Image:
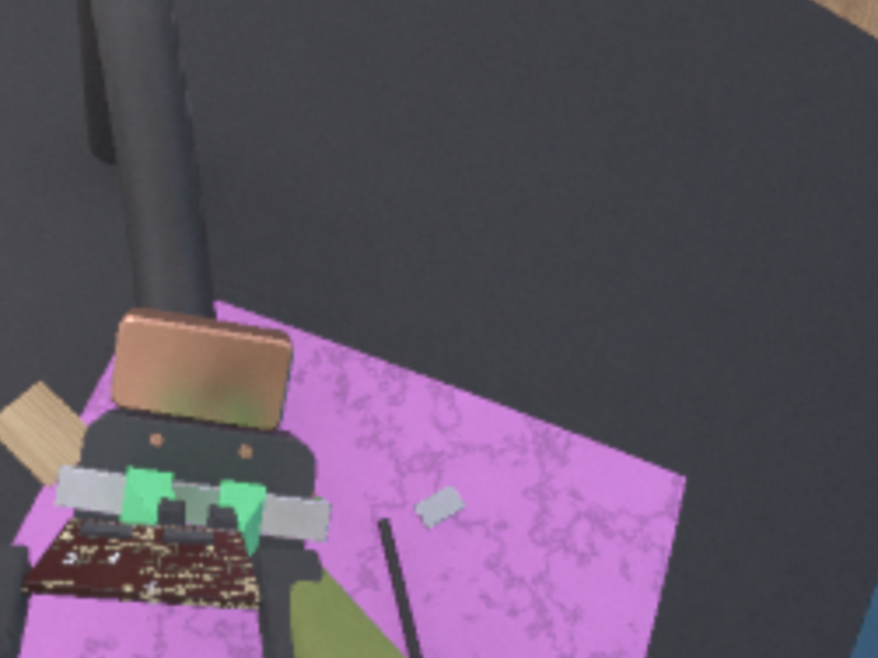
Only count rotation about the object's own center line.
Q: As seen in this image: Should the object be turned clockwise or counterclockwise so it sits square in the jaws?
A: Counterclockwise
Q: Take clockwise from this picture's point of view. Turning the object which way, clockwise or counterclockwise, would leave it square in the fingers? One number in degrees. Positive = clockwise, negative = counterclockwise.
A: -2.7
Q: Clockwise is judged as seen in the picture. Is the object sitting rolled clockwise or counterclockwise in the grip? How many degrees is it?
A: Clockwise, 2.7 deg
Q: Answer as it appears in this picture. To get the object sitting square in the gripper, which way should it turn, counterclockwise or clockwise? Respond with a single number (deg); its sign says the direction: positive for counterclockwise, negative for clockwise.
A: 2.7
